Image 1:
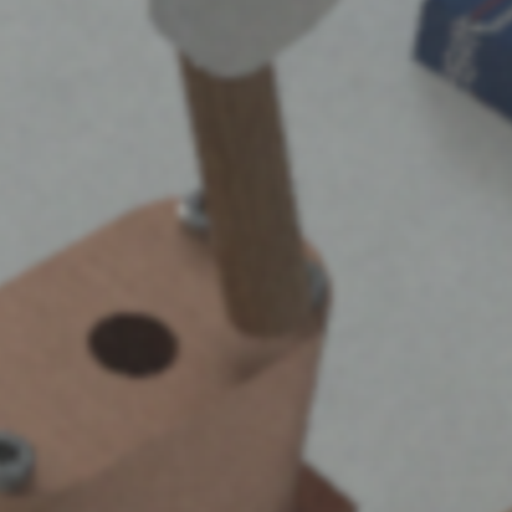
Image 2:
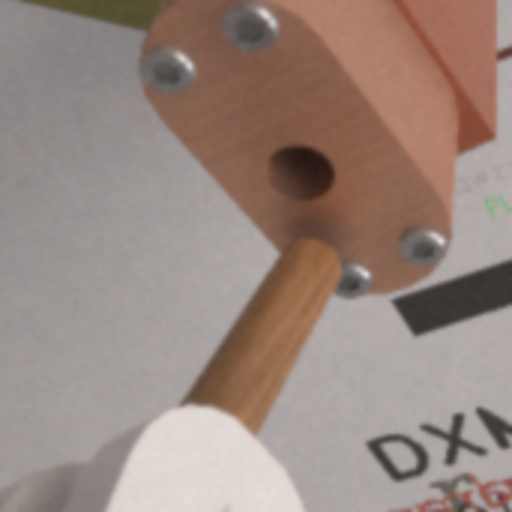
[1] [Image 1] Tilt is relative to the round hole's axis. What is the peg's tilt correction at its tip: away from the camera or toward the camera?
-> The tip needs 11° toward the camera.

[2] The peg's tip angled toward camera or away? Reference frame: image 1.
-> away

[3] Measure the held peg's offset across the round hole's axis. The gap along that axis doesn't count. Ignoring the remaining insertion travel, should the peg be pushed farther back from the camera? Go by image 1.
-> No.

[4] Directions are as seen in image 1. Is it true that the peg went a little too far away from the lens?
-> Yes

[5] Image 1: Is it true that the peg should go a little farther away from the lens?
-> No

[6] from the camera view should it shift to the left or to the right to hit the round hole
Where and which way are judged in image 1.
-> to the left

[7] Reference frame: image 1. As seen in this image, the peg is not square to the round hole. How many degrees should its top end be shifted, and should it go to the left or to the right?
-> 12 degrees, to the right

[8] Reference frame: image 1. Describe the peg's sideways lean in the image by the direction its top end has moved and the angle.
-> Left, 12°

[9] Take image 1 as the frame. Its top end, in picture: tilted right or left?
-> left
